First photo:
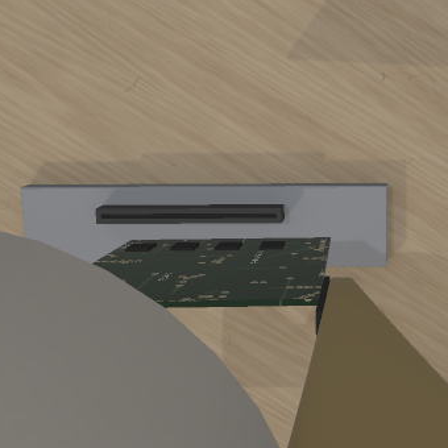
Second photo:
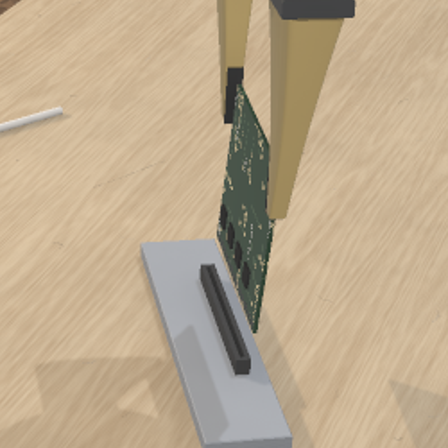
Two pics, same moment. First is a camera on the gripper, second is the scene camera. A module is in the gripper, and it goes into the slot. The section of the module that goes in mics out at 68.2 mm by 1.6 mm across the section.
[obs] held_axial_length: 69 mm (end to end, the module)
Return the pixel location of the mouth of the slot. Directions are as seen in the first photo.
(188, 216)

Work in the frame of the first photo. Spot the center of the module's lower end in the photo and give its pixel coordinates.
(231, 240)

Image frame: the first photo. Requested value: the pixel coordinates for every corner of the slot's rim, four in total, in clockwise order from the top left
(103, 213), (273, 213), (273, 218), (103, 218)

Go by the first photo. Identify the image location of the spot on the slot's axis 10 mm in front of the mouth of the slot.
(180, 222)

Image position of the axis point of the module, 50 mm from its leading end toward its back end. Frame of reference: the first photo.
(193, 281)

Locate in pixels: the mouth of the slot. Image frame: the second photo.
(224, 309)

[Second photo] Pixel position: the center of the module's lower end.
(235, 282)

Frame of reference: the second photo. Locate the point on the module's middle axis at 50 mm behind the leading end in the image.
(252, 171)

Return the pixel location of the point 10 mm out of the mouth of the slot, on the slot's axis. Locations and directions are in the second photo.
(226, 289)

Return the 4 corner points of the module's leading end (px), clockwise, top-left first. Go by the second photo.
(217, 237), (220, 237), (256, 331), (251, 331)

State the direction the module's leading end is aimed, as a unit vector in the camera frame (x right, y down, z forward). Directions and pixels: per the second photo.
[-0.14, 0.82, 0.56]

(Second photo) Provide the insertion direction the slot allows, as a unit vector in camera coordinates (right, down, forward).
[-0.08, 0.83, 0.55]

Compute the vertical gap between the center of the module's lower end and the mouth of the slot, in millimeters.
27.8 mm

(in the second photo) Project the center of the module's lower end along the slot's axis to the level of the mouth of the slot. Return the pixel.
(231, 341)

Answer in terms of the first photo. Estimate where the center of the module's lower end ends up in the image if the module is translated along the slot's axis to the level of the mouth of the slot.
(248, 221)

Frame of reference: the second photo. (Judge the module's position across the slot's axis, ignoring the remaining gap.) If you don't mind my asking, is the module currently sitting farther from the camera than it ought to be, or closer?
closer

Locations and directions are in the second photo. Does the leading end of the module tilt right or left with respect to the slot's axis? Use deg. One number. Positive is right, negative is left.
-4

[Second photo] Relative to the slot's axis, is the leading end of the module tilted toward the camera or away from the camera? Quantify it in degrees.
away, 1 degree

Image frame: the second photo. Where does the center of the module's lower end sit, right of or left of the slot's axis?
right

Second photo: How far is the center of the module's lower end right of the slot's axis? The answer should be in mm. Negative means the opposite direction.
3.6

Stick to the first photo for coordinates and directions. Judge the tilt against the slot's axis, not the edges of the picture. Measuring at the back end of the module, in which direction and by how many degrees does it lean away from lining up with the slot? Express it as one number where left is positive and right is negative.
-2°

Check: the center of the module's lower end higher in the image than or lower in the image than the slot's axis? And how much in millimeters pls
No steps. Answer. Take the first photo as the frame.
lower, 2.0 mm

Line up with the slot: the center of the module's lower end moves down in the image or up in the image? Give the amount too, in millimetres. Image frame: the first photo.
up, 2.0 mm
